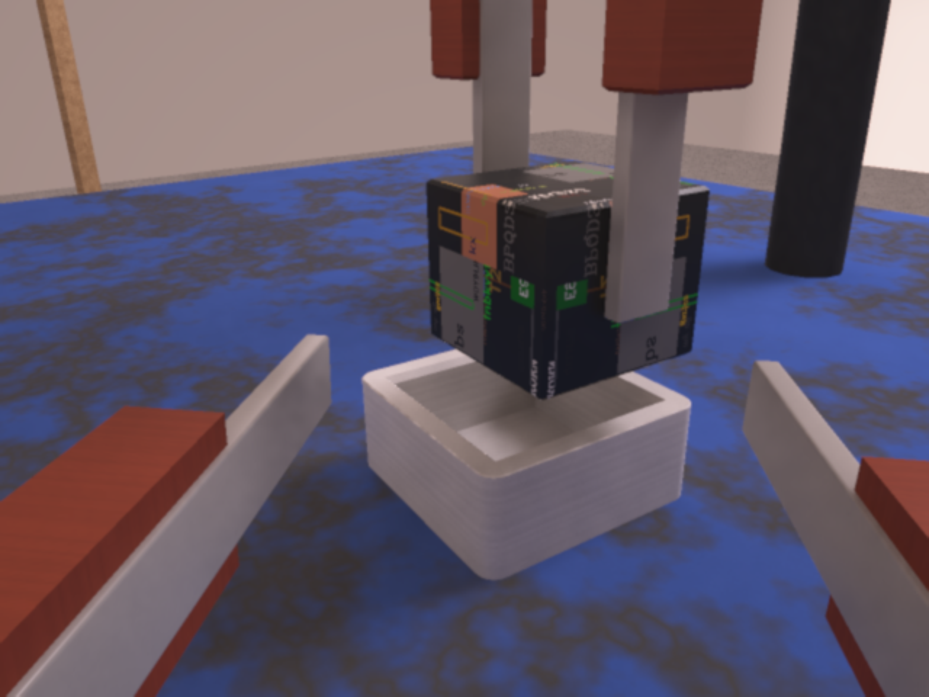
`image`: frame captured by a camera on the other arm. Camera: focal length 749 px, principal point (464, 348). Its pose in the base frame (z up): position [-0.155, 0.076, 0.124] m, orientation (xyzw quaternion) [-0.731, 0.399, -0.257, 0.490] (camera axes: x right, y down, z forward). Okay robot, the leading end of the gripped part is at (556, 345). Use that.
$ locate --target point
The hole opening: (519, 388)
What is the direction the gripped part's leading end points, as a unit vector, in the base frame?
[0.00, 0.00, -1.00]
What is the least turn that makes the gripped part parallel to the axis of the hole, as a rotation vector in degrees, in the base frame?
[0, 0, 0]
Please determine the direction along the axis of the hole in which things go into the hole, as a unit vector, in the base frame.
[0.00, 0.00, -1.00]
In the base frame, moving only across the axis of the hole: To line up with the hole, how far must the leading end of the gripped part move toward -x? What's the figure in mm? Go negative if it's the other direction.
-5
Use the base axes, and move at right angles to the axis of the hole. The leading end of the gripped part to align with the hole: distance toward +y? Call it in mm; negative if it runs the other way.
14
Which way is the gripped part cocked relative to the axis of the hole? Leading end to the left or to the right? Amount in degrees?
0 deg
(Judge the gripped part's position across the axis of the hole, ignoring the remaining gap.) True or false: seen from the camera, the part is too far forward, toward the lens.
True
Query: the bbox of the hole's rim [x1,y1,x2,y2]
[393, 339, 655, 455]
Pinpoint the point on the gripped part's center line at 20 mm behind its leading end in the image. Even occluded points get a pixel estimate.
(559, 272)
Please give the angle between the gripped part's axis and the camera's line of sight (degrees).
68
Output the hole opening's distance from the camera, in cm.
21.6 cm
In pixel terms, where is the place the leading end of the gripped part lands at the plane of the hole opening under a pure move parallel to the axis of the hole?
(554, 406)
